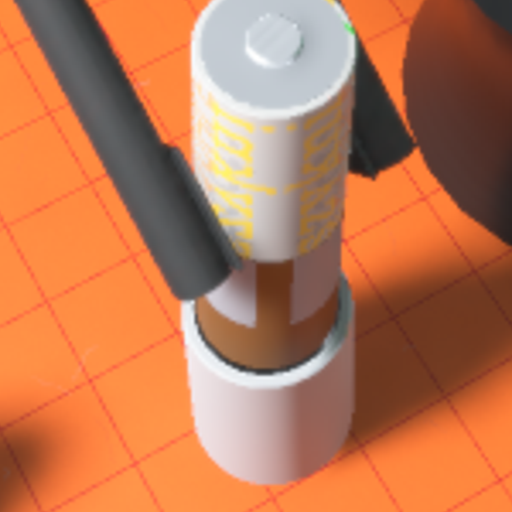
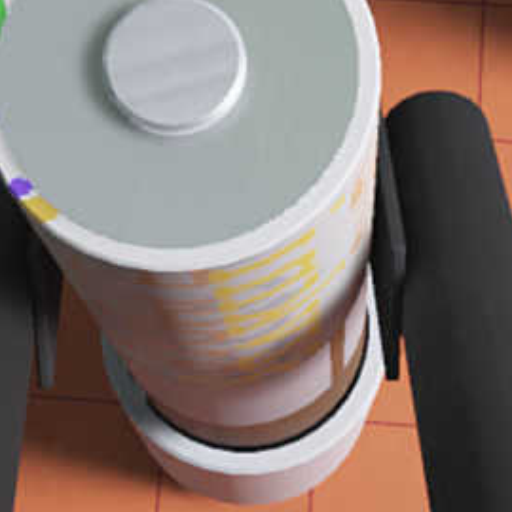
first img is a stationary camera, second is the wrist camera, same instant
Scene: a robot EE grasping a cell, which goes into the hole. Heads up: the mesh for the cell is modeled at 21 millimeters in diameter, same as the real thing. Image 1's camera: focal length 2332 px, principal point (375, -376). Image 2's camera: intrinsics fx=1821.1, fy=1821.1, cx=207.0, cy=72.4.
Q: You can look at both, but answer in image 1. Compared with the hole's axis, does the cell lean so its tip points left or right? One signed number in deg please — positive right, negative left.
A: -2.3
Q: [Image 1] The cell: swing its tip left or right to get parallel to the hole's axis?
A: right
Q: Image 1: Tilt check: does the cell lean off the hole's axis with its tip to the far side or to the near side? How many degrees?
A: near side, 0.3°
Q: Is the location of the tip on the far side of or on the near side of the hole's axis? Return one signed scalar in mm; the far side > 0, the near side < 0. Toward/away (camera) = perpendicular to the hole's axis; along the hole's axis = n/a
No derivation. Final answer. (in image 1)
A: 0.0
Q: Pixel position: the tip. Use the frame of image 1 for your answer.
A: (267, 303)
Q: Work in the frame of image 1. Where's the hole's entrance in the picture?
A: (267, 305)
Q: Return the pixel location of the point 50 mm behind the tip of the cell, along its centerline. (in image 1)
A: (271, 126)
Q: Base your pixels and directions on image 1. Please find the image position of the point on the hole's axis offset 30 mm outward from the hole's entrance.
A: (261, 205)
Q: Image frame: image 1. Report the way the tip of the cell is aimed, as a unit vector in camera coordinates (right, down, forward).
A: [-0.05, 0.68, 0.73]
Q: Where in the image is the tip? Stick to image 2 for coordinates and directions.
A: (244, 325)
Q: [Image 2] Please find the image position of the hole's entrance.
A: (244, 326)
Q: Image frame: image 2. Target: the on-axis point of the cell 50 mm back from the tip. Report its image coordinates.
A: (203, 173)
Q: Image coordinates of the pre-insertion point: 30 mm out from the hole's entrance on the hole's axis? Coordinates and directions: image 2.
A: (239, 255)
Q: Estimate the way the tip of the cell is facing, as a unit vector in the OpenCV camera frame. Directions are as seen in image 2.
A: [0.07, 0.32, 0.95]
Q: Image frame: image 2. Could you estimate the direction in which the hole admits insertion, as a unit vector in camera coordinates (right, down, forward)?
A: [0.03, 0.30, 0.95]
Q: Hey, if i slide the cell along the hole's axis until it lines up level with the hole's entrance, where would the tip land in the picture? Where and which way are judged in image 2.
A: (244, 326)
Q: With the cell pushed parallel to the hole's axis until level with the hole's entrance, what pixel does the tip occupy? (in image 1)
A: (267, 304)
